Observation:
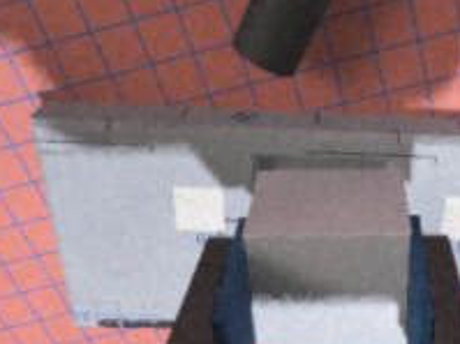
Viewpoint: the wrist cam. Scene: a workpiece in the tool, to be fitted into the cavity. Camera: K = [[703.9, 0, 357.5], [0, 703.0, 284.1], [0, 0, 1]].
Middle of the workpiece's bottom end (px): (333, 230)
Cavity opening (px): (320, 218)
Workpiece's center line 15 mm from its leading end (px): (331, 271)
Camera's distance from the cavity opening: 16.7 cm
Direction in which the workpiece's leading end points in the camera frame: [0.00, -0.58, 0.82]
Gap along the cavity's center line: 20 mm
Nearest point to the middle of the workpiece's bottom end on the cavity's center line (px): (320, 264)
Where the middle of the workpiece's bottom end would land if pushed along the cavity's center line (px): (332, 186)

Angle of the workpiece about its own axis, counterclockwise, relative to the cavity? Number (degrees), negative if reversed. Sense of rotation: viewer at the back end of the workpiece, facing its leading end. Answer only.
4

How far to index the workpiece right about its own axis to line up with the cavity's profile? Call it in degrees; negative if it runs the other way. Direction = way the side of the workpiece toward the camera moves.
4

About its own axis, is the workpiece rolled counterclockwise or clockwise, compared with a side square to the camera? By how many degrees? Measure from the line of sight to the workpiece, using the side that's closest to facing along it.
4 deg counterclockwise

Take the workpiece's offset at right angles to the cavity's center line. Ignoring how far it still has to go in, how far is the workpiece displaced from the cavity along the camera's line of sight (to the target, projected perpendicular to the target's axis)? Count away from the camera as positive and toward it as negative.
-8 mm

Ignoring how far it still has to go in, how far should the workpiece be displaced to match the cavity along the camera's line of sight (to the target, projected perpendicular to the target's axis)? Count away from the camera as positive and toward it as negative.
+8 mm

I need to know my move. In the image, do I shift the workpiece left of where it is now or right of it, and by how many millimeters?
Left of it, 3 mm

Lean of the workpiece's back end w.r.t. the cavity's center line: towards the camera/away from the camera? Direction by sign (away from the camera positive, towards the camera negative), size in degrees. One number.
0

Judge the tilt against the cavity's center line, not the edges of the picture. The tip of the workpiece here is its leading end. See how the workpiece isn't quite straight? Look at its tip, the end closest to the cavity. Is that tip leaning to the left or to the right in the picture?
Right

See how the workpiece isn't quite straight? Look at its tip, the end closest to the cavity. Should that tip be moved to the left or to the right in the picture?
Left
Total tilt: 2 deg
